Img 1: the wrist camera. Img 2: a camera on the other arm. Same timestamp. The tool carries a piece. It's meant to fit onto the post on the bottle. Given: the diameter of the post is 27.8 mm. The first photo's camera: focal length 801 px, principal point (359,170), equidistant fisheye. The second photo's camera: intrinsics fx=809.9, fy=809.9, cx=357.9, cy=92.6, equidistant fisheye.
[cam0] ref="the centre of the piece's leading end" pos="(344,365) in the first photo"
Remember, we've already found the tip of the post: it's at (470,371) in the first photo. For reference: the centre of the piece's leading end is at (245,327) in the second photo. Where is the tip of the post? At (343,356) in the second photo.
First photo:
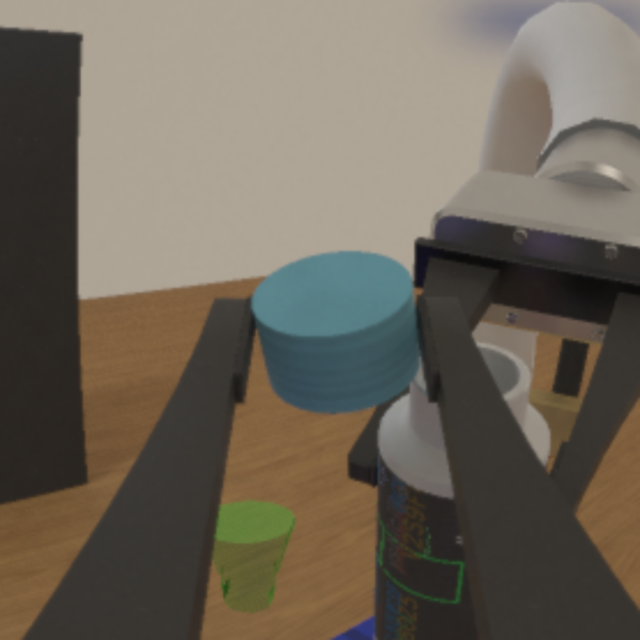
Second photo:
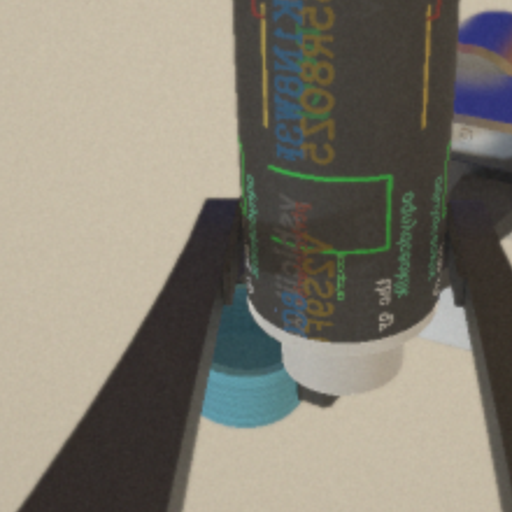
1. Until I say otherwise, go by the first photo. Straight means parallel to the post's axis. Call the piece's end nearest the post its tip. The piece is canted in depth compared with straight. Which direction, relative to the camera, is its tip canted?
Away from the camera
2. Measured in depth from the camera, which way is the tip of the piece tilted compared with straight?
Away from the camera
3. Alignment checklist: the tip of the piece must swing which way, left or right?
left
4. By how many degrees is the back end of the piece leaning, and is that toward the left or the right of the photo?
7°, toward the left.
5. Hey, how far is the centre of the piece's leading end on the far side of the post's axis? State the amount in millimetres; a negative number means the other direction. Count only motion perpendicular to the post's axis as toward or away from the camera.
-6.3
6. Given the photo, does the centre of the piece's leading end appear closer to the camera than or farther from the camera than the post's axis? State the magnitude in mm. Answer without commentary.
Closer, 6.3 mm
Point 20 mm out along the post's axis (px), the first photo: (477,295)
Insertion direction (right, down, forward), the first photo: [-0.01, 0.94, 0.33]
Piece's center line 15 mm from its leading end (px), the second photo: (243,367)
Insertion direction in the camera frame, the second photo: [0.02, -0.93, -0.37]
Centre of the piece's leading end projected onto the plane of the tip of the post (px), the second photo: (243,313)
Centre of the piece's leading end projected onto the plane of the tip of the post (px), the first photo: (344,382)
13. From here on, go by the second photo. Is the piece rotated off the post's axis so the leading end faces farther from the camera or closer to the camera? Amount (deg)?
Closer, 7 degrees
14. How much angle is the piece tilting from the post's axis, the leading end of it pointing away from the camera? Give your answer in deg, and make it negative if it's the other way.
-7
